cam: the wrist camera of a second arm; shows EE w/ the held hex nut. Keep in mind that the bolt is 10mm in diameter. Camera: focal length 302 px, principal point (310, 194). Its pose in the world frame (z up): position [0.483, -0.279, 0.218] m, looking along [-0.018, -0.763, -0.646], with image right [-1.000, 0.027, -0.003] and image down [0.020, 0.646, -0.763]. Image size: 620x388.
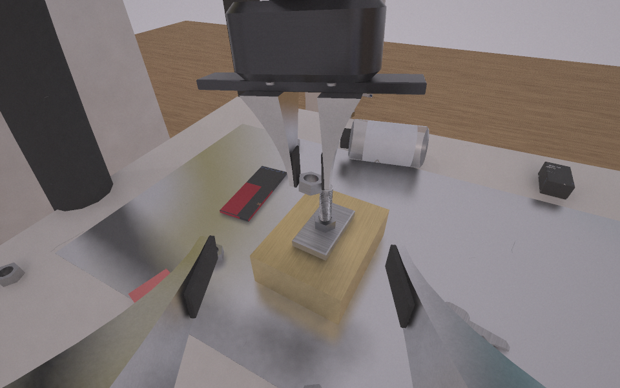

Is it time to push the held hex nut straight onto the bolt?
No. Swing the held hex nut's rear end 4.9 degrees to the left and 6.1 degrees toward the viewer, pivoting on its leading end. Move the held hex nut 12 mm to the right and 7 mm away from the viewer. Then guide it straight on.
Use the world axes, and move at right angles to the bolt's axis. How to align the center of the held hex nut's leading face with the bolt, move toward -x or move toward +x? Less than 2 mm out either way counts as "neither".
-x
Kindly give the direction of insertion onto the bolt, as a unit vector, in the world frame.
[0.00, 0.00, -1.00]
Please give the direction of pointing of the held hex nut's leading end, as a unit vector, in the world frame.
[0.09, 0.10, -0.99]
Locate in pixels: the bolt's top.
(326, 186)
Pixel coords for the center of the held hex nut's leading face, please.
(310, 188)
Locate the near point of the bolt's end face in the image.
(326, 191)
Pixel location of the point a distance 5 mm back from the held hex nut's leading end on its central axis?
(310, 182)
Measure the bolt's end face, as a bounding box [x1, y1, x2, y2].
[319, 182, 333, 191]
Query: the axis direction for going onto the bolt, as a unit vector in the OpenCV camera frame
[0.00, 0.76, 0.65]
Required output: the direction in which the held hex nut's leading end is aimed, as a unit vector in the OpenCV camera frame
[-0.09, 0.82, 0.56]
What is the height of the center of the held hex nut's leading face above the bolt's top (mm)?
3
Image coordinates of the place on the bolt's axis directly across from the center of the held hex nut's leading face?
(326, 183)
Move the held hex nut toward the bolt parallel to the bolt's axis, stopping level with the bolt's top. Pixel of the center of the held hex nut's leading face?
(310, 192)
